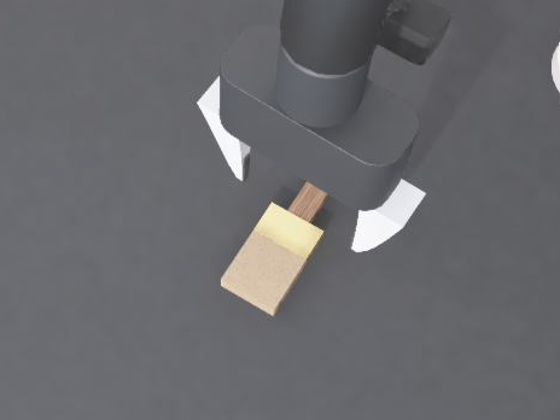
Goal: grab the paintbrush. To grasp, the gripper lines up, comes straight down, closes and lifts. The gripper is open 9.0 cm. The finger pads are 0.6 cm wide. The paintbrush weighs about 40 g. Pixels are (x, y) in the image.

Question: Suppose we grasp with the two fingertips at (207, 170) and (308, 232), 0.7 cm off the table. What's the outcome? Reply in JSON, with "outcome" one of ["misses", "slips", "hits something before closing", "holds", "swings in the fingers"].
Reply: {"outcome": "hits something before closing"}
